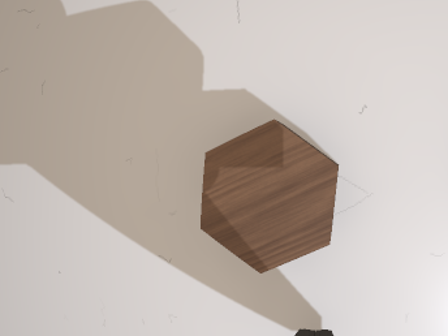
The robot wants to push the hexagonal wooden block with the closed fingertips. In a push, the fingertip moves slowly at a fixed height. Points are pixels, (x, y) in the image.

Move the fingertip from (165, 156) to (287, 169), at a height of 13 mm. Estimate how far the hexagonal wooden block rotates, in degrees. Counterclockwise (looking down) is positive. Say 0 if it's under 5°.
-36

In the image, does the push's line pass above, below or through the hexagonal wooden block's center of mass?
Above it
